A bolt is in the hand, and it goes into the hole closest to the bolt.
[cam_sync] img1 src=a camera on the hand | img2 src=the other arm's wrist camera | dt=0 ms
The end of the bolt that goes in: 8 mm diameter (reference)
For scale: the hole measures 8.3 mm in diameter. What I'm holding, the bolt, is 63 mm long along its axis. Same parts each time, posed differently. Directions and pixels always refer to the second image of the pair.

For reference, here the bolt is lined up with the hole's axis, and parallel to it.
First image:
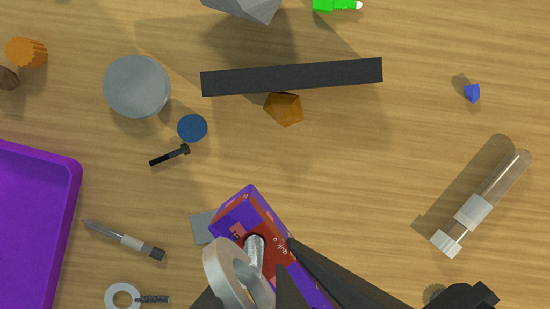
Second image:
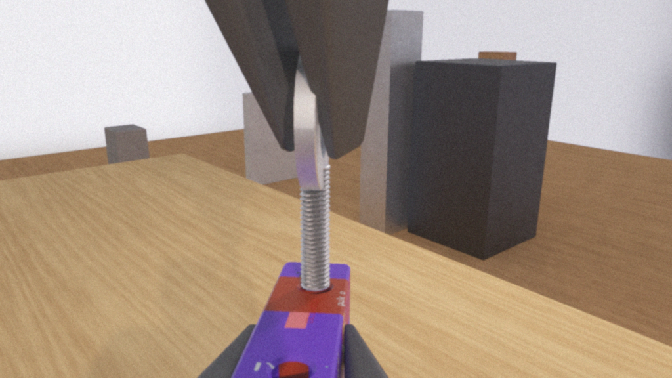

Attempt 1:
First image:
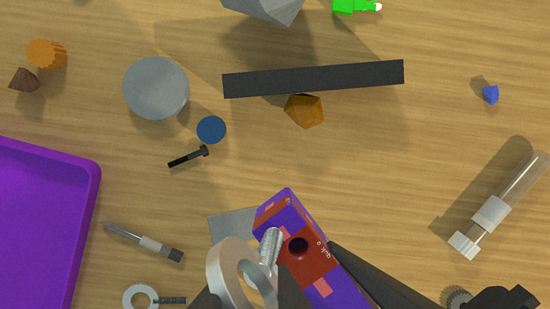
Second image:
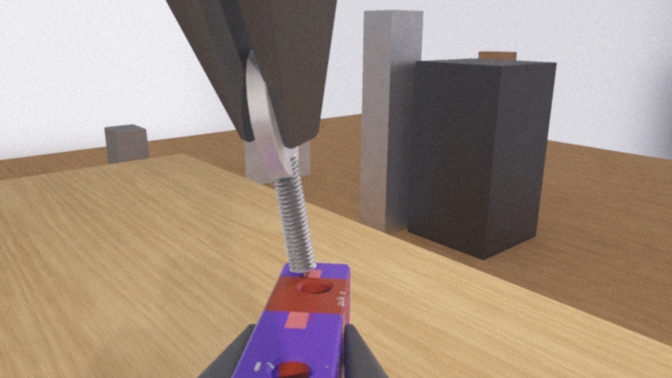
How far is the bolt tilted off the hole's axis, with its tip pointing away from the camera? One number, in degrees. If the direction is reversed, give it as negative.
-1.9

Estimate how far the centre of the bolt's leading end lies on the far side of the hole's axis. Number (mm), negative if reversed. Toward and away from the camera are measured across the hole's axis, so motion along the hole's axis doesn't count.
10.5

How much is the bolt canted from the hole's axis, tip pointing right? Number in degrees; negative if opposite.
9.1

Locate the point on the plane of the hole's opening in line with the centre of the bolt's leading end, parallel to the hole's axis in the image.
(303,271)

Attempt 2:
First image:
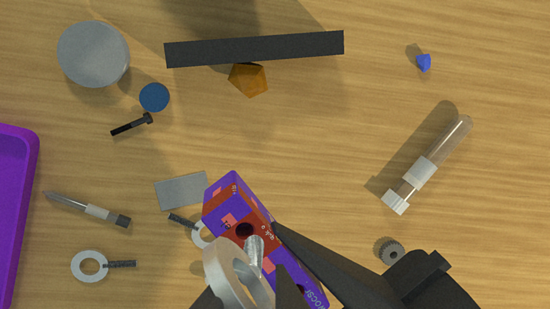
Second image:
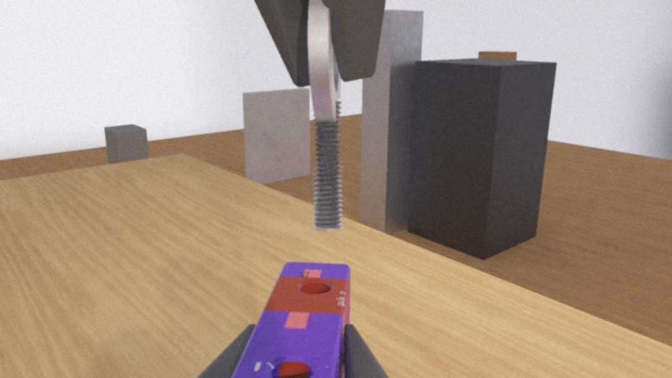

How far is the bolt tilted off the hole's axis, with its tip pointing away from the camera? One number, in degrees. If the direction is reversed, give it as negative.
-10.3

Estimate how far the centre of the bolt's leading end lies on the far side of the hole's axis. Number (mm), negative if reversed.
-1.0

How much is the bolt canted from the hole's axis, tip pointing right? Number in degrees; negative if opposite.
0.4

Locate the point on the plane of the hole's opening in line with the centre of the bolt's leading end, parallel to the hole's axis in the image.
(327,287)

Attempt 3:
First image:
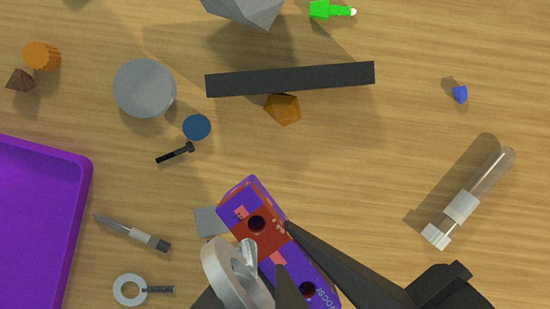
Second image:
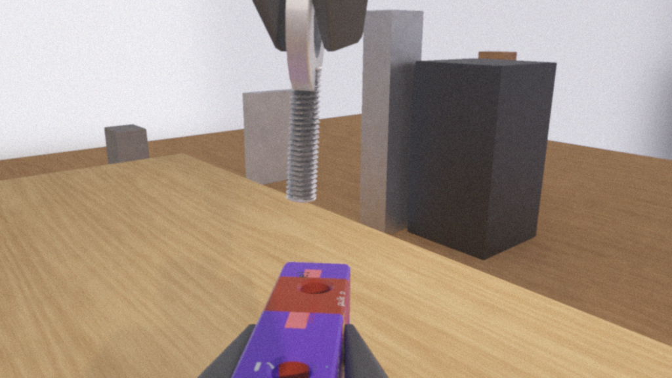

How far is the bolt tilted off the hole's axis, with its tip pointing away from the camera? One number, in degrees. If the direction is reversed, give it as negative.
0.7

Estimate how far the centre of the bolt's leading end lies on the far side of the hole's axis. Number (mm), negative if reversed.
-0.7

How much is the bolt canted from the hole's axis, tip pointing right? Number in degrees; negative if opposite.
-3.0

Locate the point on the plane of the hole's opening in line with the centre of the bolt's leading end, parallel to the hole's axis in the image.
(302,287)

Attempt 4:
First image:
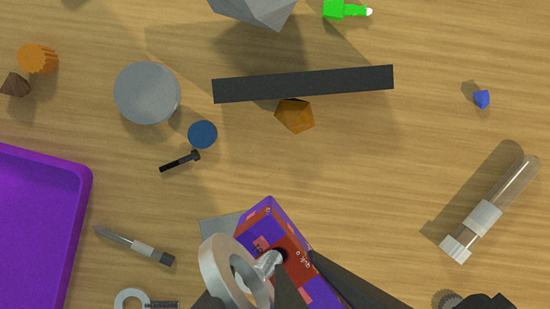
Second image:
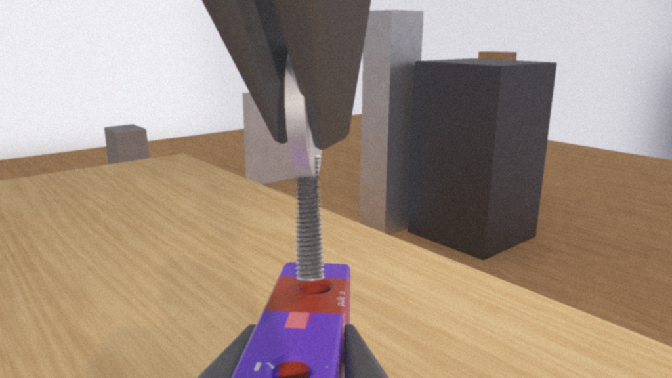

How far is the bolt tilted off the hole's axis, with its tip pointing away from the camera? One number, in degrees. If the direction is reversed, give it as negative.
-13.9

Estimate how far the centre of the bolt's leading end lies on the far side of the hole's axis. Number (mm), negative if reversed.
1.1

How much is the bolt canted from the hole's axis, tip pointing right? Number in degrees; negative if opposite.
1.3

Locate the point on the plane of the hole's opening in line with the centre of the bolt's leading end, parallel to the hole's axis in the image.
(310,284)
